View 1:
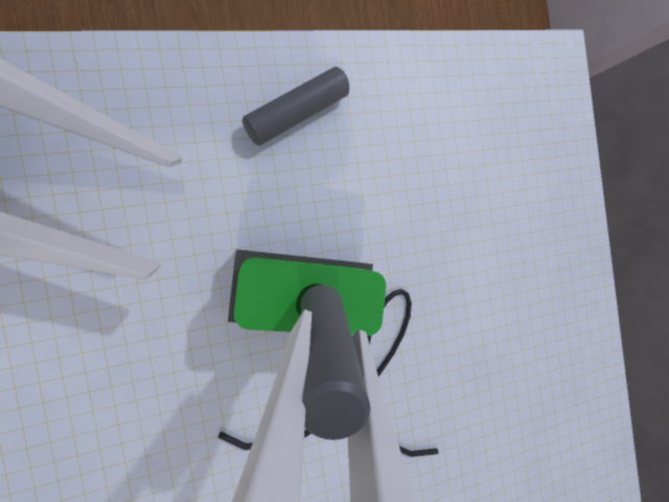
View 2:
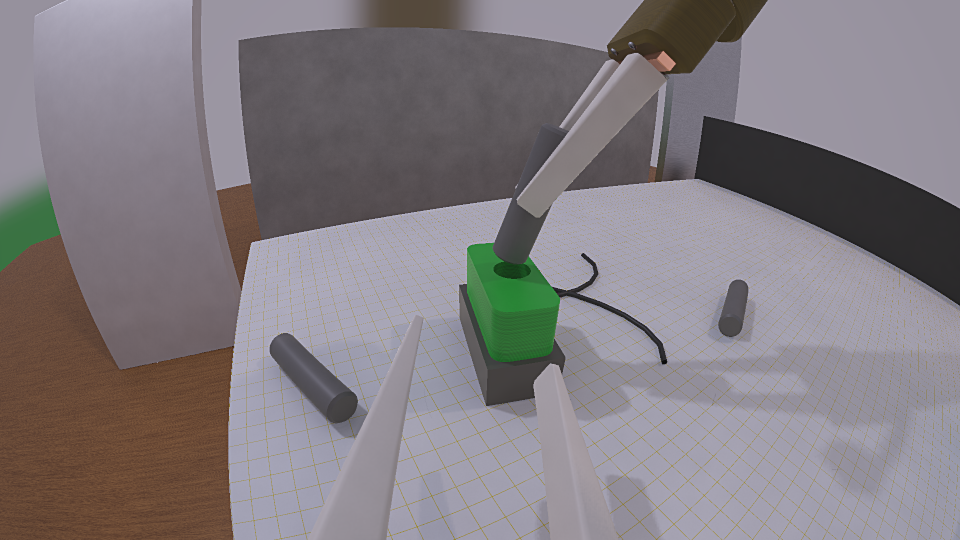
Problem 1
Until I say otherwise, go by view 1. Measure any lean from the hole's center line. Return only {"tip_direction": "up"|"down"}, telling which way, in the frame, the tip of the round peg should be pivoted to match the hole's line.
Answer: {"tip_direction": "down"}
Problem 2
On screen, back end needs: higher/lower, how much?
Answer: Higher, 15.6°
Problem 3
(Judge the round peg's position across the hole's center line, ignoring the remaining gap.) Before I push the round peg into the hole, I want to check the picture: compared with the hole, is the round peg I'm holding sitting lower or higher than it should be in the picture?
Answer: higher
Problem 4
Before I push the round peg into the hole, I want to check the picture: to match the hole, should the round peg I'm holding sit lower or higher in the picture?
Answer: lower
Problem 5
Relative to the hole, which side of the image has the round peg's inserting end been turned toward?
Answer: Right
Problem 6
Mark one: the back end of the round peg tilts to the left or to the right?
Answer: left
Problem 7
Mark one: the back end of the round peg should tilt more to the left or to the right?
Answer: right
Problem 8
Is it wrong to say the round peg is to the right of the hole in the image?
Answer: No
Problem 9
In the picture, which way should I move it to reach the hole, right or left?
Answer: left
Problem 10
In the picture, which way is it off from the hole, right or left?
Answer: right
